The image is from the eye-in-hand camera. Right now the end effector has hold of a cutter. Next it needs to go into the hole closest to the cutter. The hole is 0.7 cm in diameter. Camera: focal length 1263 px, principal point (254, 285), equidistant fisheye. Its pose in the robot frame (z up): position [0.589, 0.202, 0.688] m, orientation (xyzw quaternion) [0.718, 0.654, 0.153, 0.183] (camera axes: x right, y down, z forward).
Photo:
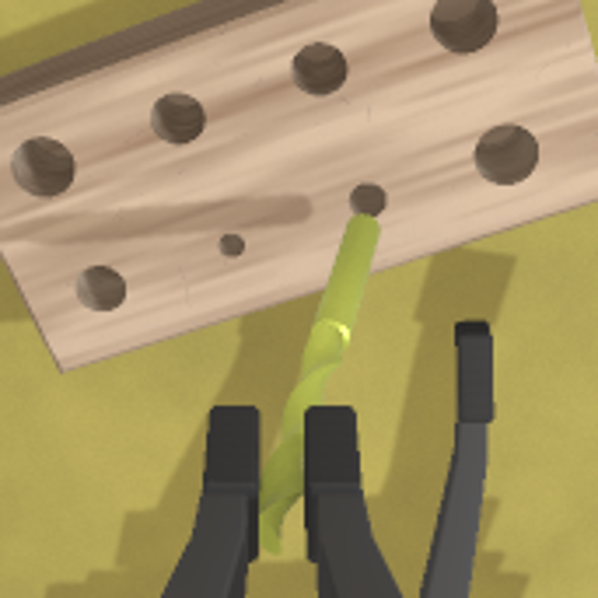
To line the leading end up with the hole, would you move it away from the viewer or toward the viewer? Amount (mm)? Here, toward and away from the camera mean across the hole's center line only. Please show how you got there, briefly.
Leading end at (363, 228), hole at (367, 200)
Gap along the axis ≈ 10.1 mm
Pushed straight in, it lands at (360, 204)
Its miss has a component of 2.8 px away from the viewer
Scale that way ≈ 5.06 px/mm
Offset = 2.8 / 5.06 = 0.6 mm
Final answer: Toward, 0.6 mm
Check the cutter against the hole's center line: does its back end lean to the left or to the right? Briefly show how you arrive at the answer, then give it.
Leading end at (363, 228)
50 mm back along its center line: (314, 387)
If it were straight, that would be at (384, 380)
The difference has a component of 70.3 px to the left
At about 7.2 px/mm, that's 70.3 / 7.2 = 9.8 mm
Its back end leans asin(9.8 / 50) = 11° that way, so its leading end points to the right
Final answer: Left
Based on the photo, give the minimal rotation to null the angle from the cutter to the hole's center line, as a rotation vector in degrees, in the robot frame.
[-11, -1, 0]
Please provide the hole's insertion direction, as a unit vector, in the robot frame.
[0.00, 0.00, -1.00]
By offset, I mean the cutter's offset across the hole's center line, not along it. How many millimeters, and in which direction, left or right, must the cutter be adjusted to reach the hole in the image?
1.4 mm, right
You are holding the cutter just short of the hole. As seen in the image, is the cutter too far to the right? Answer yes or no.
No
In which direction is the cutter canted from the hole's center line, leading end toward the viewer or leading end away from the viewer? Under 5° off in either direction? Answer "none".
none
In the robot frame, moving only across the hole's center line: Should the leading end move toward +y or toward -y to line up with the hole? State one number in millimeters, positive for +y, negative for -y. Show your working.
Move to the right ≈ 1.4 mm, along [-0.07, 1.00, 0.00]
Move away from the viewer ≈ -0.6 mm, along [1.00, 0.07, 0.00]
y: 1.4 × 1.0 + -0.6 × 0.07 = 1.4 mm
Final answer: 1.4
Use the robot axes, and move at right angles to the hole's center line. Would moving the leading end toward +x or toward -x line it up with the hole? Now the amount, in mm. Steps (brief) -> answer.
Move to the right ≈ 1.4 mm, along [-0.07, 1.00, 0.00]
Move away from the viewer ≈ -0.6 mm, along [1.00, 0.07, 0.00]
x: 1.4 × -0.07 + -0.6 × 1.0 = -0.7 mm
Final answer: -x, 0.7 mm
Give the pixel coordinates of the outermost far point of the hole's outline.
(370, 217)
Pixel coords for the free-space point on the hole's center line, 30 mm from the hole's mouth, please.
(379, 276)
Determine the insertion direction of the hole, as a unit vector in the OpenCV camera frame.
[0.02, -0.46, 0.89]
